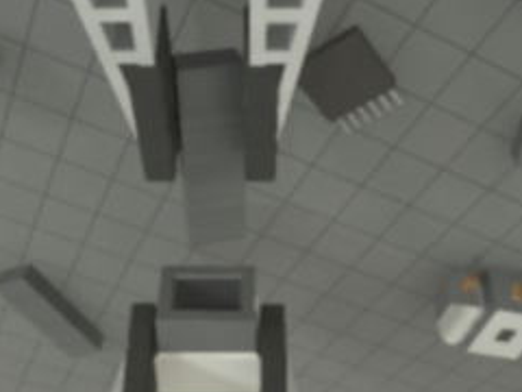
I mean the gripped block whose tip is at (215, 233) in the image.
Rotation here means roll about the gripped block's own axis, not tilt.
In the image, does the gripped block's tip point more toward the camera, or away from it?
away
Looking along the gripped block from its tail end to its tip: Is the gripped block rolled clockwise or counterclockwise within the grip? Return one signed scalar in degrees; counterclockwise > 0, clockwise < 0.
14
